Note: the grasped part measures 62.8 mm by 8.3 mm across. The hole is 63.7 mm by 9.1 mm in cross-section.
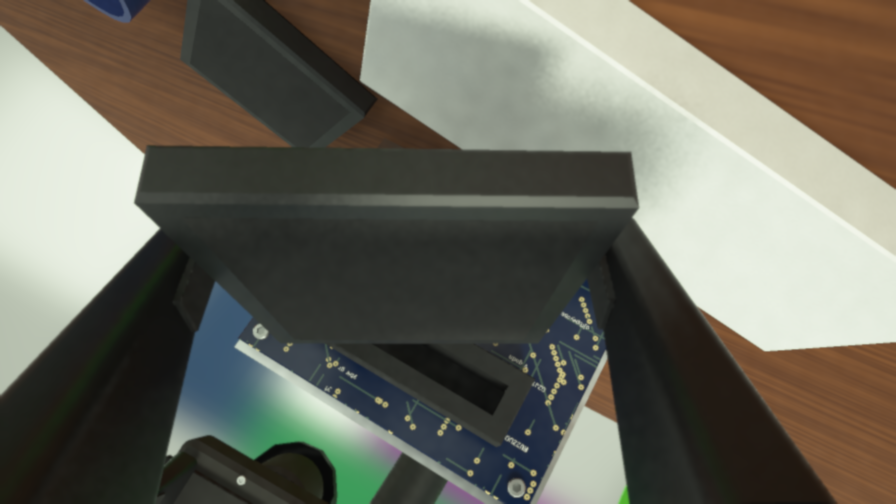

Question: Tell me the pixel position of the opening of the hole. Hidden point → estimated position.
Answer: [400, 341]
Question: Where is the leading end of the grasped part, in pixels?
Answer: [410, 328]
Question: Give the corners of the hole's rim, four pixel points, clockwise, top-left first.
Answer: [315, 273], [508, 385], [492, 415], [297, 300]
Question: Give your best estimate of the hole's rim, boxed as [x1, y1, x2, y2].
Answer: [297, 273, 508, 415]
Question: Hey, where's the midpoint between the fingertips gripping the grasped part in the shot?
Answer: [402, 229]
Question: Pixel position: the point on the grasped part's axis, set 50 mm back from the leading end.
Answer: [401, 252]
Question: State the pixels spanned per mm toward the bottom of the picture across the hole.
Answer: 3.6
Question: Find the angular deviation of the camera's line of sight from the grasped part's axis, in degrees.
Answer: 15°
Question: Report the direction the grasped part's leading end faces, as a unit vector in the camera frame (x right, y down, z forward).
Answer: [-0.04, 0.38, 0.93]
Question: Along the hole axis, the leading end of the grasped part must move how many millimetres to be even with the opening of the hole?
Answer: Unclear from nearly end-on: probably 13 to 30 mm. A look from the side would help.
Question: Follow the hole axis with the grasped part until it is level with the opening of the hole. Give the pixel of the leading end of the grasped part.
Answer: [415, 342]
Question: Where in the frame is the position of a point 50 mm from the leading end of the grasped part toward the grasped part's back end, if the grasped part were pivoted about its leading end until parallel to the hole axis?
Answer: [391, 262]
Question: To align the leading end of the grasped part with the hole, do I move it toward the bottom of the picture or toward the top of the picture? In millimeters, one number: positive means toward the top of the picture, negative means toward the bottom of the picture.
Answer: 0.2
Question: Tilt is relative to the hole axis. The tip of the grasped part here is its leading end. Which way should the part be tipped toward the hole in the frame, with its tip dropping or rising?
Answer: rising
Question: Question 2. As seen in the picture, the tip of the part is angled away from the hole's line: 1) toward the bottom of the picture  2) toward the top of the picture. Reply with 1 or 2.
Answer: 1
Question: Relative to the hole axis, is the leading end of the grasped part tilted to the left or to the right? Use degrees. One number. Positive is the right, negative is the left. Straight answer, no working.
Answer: -2
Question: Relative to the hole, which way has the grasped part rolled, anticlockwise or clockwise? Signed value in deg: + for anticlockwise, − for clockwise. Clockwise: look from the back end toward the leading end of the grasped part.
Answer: 31
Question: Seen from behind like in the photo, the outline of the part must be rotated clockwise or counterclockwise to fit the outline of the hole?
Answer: clockwise
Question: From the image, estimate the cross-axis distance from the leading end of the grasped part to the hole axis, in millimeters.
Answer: 4.1 mm
